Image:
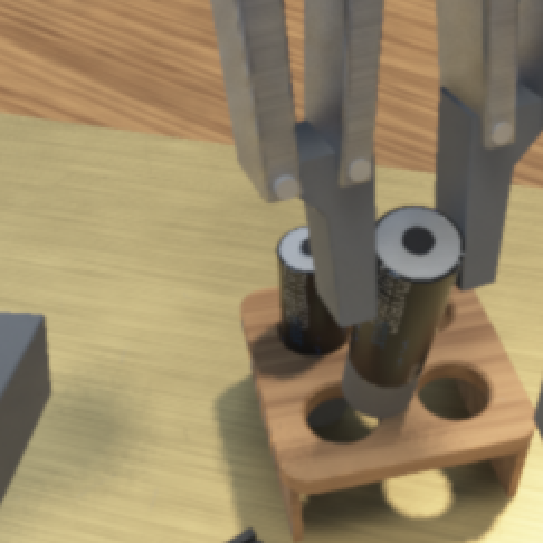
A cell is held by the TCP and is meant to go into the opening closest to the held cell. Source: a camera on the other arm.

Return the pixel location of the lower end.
(377, 386)

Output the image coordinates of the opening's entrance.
(341, 411)

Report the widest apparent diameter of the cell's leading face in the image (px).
73 px

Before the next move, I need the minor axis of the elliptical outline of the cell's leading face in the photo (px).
64 px

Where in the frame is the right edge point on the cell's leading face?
(414, 388)

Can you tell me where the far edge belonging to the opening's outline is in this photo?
(343, 382)

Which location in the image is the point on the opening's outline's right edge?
(379, 412)

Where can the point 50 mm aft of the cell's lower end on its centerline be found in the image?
(404, 291)

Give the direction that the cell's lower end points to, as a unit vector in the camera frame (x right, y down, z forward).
[-0.05, 0.46, 0.89]

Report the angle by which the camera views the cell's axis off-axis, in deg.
28 degrees

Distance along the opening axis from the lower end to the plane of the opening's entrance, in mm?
5 mm

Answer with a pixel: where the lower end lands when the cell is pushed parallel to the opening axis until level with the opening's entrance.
(377, 397)

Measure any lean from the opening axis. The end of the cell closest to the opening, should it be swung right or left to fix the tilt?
It should be swung right.

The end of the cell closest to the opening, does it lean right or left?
It leans left.

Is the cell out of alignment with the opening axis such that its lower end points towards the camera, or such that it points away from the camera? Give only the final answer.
away

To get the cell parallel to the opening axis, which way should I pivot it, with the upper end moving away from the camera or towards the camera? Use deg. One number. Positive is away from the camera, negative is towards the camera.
13

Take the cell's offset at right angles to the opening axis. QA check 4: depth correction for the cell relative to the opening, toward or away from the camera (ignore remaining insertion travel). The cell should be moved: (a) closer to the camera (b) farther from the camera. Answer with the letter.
a

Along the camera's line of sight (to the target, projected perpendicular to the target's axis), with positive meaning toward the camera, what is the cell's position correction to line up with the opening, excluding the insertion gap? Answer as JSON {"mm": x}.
{"mm": 6}
